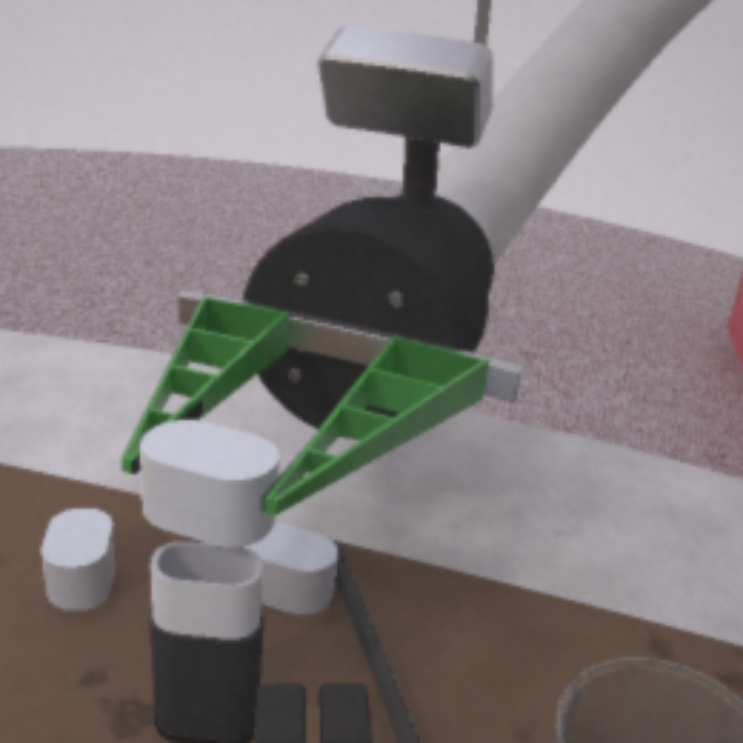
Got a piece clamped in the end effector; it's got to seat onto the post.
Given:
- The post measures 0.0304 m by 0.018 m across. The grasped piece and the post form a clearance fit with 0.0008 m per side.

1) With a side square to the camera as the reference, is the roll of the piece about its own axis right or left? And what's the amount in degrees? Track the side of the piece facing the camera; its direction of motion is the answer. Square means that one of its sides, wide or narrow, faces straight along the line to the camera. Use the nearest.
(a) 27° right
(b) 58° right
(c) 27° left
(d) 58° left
c
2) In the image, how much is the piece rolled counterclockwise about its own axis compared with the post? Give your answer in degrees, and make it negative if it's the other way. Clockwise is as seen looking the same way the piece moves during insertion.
-19
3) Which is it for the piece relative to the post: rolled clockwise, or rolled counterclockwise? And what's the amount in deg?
Clockwise, 19°
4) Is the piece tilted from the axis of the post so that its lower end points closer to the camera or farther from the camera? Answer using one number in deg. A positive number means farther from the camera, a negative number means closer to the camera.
0
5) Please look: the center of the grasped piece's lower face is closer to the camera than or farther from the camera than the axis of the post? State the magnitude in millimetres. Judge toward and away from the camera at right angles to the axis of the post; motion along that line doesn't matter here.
Farther, 6.8 mm
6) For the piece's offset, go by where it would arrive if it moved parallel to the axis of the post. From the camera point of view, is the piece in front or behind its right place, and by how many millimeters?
Behind, 6.8 mm
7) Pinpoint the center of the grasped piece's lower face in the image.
(208, 514)
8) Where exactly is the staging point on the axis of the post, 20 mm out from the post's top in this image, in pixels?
(207, 501)
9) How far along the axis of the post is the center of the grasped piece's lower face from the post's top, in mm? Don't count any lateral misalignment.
11.3 mm
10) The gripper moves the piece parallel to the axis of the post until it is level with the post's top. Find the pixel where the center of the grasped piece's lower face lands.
(208, 548)
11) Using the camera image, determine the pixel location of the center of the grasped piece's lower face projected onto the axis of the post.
(207, 529)
